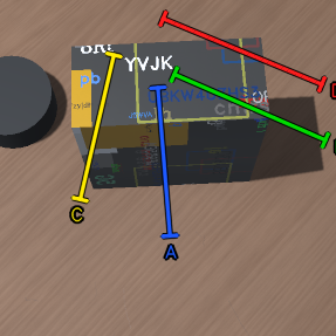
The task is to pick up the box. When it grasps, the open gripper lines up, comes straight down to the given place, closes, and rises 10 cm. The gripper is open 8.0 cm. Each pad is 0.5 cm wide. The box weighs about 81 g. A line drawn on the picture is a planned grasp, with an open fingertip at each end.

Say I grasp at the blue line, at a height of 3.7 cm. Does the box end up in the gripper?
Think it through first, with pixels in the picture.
Open fingertips: (157, 87) and (170, 235)
Way in: clear.
The fingers overlap it by 5.6 cm from their tips.
Width at the pads: 3.9 cm
Once gripped, the pads press on it head-on.
Weight: about 81 g
Center of mass: (169, 120), 0.4 cm horizontally from the middle of where it's gripped
The pads can hold that.
Answer: Yes
